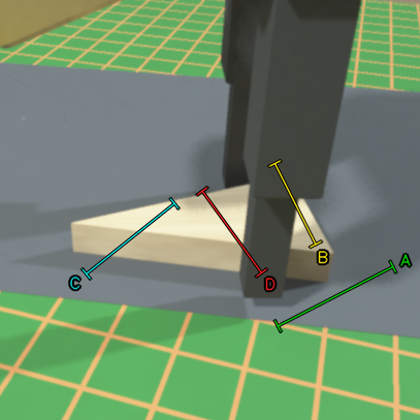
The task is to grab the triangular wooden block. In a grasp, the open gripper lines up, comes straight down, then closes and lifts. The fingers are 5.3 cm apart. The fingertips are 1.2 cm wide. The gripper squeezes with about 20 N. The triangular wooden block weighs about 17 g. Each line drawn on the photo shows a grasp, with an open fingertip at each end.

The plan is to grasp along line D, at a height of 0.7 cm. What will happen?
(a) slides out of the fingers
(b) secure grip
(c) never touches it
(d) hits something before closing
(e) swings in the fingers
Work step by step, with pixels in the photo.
Open fingertips: [202, 191] and [261, 272]
Way in: clear.
The fingers overlap it by 0.6 cm from their tips.
Width at the pads: 3.6 cm
Once gripped, the pads press on it about 15° from head-on.
Weight: about 17 g
Center of mass: [231, 228], 0.1 cm horizontally from the middle of where it's gripped
The pads can hold that.
Answer: b
